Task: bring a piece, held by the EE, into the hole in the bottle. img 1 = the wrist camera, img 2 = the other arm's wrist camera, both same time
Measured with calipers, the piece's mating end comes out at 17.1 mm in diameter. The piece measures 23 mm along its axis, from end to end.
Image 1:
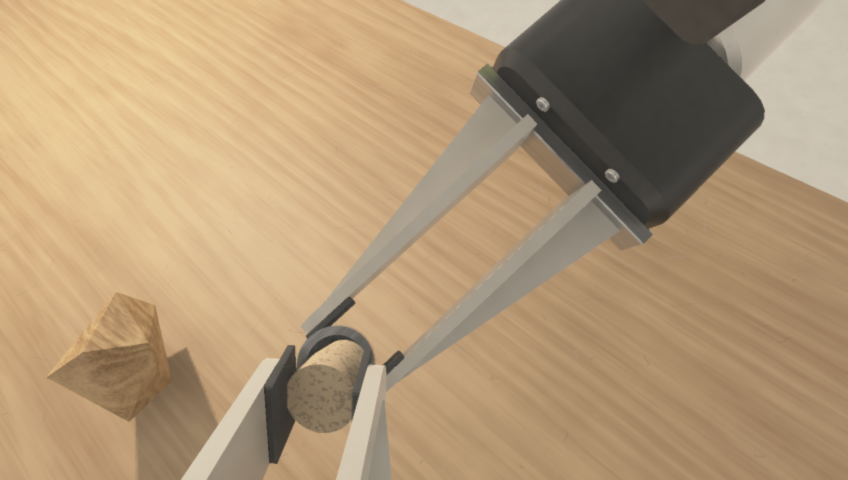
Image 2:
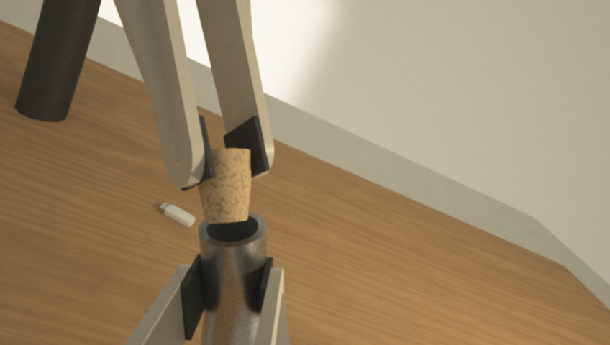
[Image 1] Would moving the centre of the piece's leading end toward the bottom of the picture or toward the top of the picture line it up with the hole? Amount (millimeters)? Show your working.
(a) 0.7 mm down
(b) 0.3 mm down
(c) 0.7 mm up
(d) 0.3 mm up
Leading end at (345,362), hole at (336,364)
Gap along the axis ≈ 3.8 mm
Pushed straight in, it lands at (345,362)
Its miss has a component of 2.6 px toward the top of the picture
Scale that way ≈ 3.48 px/mm
Offset = 2.6 / 3.48 = 0.7 mm
So: a

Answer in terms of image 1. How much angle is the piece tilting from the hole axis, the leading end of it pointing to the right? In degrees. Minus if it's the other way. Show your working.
Leading end at (345,362)
20 mm back along its center line: (324,393)
If it were straight, that would be at (346,361)
The difference has a component of 21.0 px to the left
At about 4.03 px/mm, that's 21.0 / 4.03 = 5.2 mm
Its tail end leans asin(5.2 / 20) = 15° that way, so its leading end points to the right
So: 15

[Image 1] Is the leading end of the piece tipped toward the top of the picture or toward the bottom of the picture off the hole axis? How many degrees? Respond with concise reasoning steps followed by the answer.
Leading end at (345,362)
20 mm back along its center line: (324,393)
If it were straight, that would be at (346,361)
The difference has a component of 32.2 px toward the bottom of the picture
At about 4.12 px/mm, that's 32.2 / 4.12 = 7.8 mm
Its tail end leans asin(7.8 / 20) = 23° that way, so its leading end points toward the top of the picture
So: up, 23°
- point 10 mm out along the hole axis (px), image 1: (336,364)
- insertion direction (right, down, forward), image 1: [-0.16, 0.23, 0.96]
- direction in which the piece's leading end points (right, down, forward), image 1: [0.11, -0.17, 0.98]
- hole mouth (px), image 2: (232,226)
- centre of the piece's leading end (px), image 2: (226,221)
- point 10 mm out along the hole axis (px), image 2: (231,201)
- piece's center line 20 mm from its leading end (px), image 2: (223,160)
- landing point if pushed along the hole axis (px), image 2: (227,230)

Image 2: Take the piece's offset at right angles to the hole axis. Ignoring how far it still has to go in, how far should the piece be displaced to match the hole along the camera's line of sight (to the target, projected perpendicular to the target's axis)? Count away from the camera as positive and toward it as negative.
+2.0 mm

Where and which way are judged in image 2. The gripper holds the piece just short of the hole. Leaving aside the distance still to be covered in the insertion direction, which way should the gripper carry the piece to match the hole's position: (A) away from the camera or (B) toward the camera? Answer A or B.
A

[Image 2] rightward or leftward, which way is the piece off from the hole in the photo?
leftward
